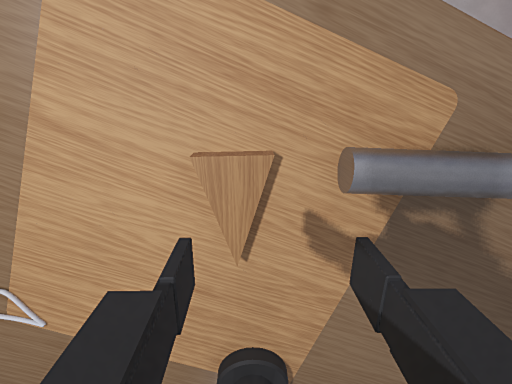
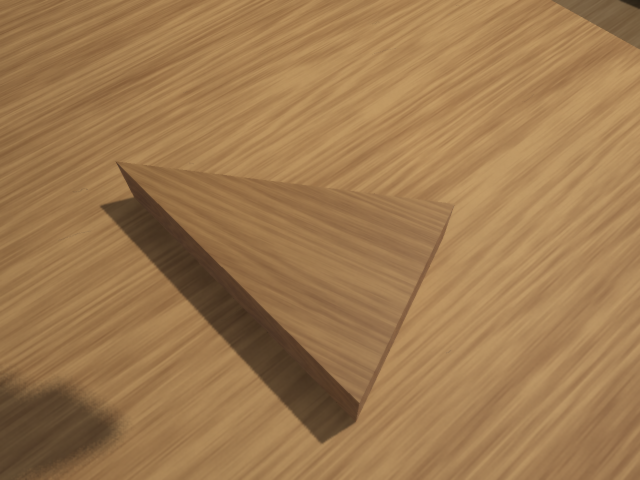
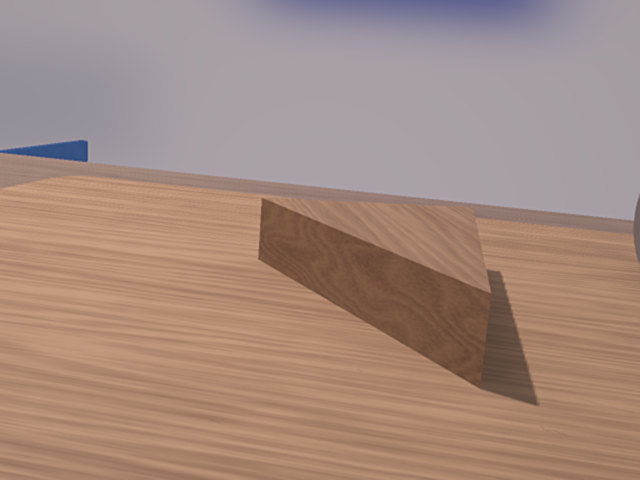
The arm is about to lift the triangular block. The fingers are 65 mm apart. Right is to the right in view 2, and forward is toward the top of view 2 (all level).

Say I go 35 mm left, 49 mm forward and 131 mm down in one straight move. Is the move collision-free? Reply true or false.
true
